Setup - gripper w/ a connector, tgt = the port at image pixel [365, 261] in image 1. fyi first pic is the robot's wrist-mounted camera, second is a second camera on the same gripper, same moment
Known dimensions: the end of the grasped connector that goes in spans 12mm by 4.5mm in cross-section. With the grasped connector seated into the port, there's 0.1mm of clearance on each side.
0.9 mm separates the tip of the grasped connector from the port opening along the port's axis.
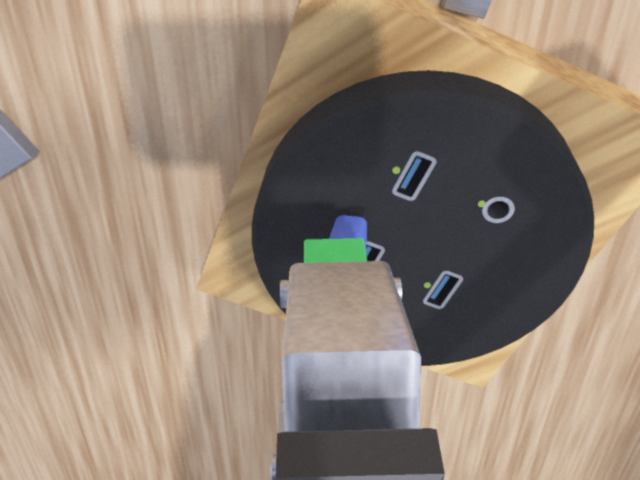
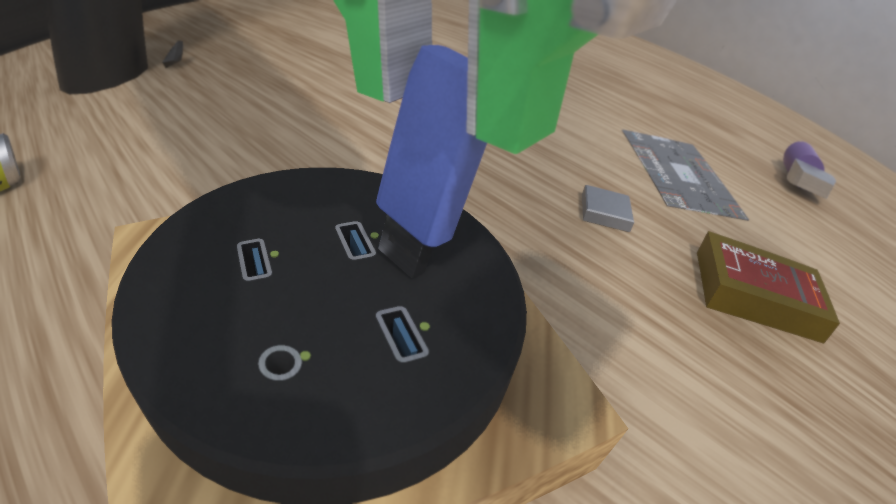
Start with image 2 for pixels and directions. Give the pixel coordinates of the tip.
[401, 260]

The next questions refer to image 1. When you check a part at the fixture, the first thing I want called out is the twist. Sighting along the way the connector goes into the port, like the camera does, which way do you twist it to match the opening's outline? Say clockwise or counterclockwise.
clockwise

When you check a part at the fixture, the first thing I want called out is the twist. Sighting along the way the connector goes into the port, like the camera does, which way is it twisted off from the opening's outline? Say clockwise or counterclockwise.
counterclockwise

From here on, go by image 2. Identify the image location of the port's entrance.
[354, 239]

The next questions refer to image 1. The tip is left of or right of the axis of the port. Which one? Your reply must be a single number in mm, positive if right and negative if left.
-2.9

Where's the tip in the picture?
[357, 225]

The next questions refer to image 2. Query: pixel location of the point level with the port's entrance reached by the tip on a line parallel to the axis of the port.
[400, 263]

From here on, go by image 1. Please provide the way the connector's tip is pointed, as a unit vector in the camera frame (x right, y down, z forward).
[0.20, -0.50, 0.85]

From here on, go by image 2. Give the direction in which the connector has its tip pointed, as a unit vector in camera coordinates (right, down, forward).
[-0.28, 0.75, 0.60]

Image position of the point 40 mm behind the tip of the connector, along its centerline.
[448, 106]

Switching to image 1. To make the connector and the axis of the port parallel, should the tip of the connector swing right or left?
Left

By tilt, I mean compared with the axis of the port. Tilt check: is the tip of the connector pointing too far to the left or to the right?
right

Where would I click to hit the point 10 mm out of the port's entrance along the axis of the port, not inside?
[364, 283]

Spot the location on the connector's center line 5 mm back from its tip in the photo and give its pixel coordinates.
[354, 233]

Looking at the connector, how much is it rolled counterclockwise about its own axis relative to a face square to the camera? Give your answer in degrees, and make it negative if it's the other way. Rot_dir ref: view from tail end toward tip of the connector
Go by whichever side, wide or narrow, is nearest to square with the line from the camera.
+13

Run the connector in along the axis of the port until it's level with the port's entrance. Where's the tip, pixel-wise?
[357, 223]

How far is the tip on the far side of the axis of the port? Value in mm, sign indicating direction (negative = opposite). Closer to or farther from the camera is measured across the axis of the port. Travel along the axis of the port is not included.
-13.7

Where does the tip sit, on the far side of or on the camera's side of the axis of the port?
Camera's side

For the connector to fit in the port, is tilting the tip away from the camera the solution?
No

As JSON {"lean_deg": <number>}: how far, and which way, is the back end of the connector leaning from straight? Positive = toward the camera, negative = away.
{"lean_deg": 6}

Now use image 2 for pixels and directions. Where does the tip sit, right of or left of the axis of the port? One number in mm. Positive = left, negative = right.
-11.4

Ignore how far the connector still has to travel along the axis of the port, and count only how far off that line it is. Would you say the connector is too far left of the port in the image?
No
